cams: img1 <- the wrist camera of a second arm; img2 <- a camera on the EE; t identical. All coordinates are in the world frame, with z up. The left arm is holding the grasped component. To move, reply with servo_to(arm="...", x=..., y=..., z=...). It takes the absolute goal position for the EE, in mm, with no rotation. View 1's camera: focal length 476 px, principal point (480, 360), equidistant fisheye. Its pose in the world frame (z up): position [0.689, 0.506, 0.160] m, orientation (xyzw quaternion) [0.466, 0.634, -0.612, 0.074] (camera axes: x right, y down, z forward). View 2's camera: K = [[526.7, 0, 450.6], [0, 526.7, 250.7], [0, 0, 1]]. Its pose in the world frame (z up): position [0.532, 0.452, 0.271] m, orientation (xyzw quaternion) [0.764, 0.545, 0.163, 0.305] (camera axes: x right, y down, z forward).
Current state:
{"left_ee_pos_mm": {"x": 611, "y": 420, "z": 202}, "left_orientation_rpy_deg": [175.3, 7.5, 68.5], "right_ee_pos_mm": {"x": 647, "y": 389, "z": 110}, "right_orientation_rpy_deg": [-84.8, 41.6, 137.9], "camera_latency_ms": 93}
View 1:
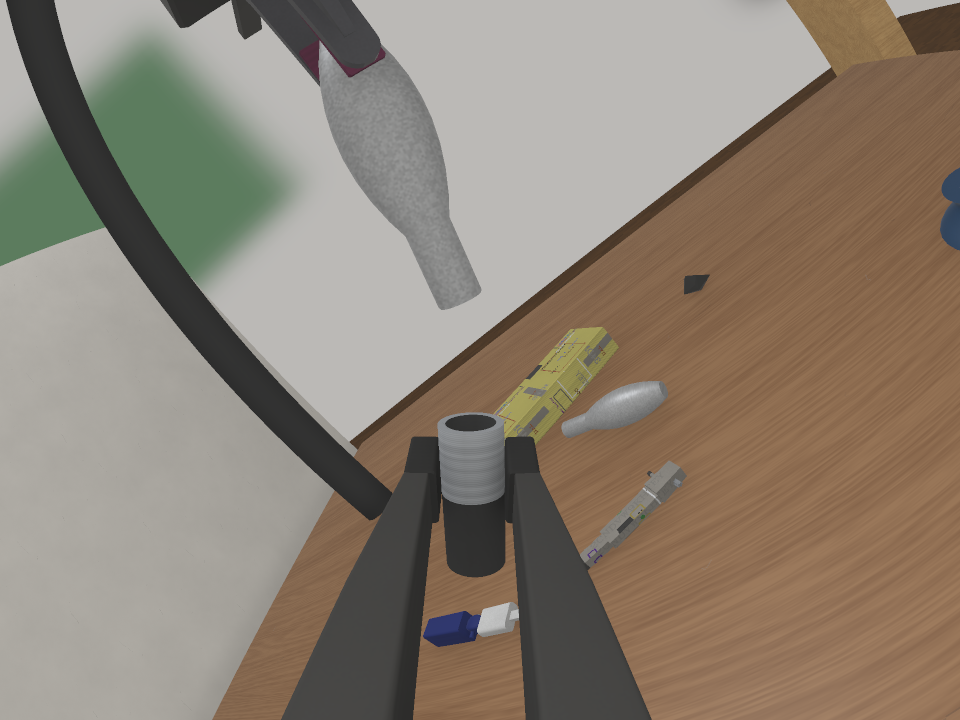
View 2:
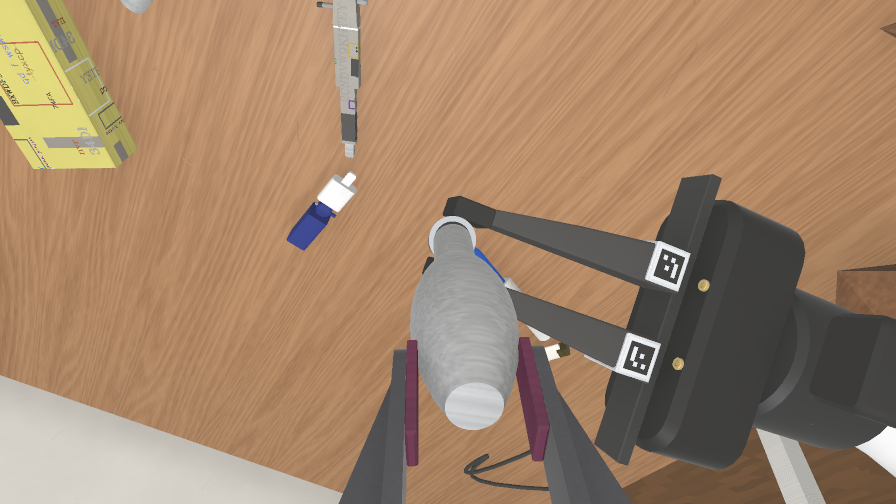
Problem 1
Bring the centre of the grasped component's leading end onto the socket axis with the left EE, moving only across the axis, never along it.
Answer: servo_to(arm="left", x=611, y=422, z=201)

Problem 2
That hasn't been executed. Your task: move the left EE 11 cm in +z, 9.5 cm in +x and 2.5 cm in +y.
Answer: servo_to(arm="left", x=706, y=445, z=312)
